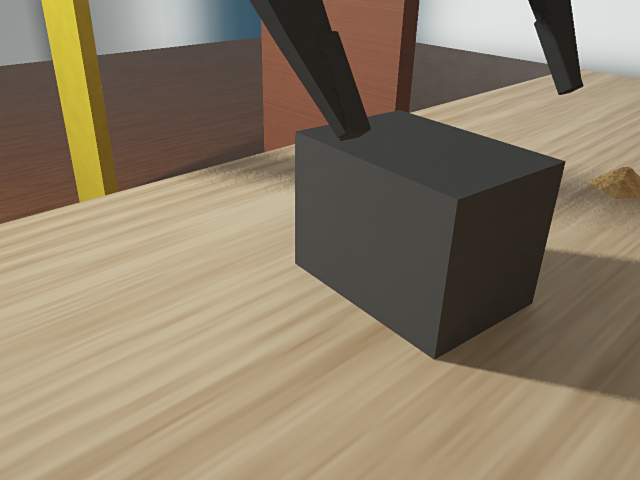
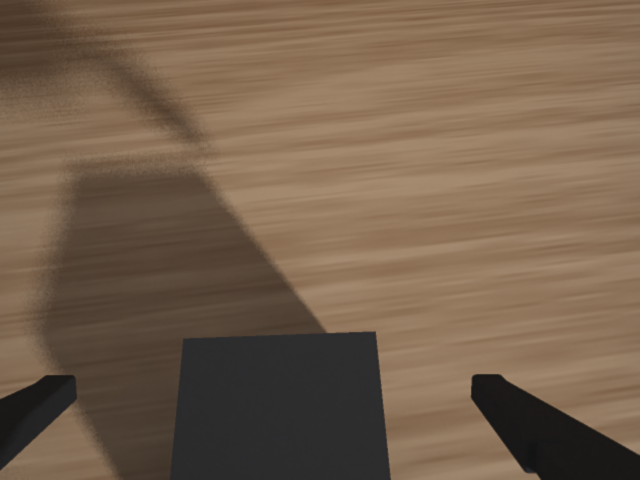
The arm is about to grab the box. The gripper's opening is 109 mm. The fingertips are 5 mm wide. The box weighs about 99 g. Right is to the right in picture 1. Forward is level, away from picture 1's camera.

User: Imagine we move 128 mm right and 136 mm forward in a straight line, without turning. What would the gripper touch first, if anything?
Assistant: Nothing
